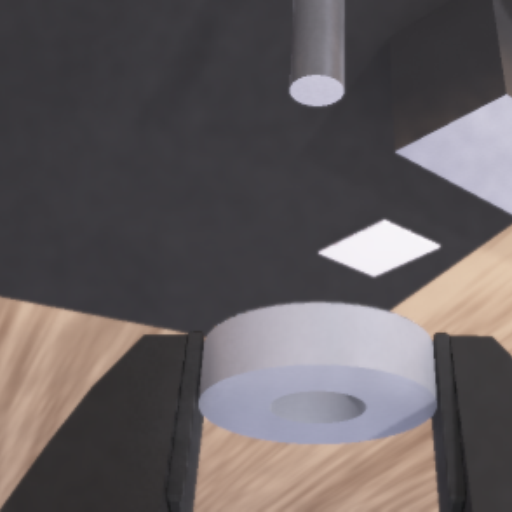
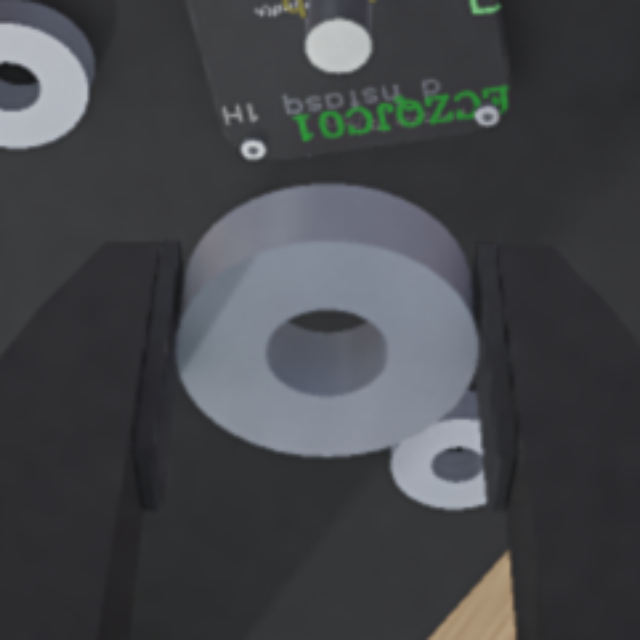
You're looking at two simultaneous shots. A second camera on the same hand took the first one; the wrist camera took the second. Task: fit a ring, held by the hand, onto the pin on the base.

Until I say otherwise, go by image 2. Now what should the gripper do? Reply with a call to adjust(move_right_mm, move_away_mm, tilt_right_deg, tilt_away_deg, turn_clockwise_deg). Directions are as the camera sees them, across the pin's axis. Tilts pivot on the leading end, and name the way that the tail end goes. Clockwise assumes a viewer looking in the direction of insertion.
adjust(0.9, 0.8, 0, 0, 0)
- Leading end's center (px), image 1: (318, 347)
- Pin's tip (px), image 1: (316, 90)
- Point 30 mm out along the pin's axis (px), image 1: (313, 284)
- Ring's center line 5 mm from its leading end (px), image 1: (318, 390)
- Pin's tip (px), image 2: (338, 46)
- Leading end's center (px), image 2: (328, 291)
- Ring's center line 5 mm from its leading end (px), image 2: (327, 335)
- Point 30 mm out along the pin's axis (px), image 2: (337, 234)
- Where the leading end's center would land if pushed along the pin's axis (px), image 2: (331, 41)
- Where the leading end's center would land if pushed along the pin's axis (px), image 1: (322, 93)
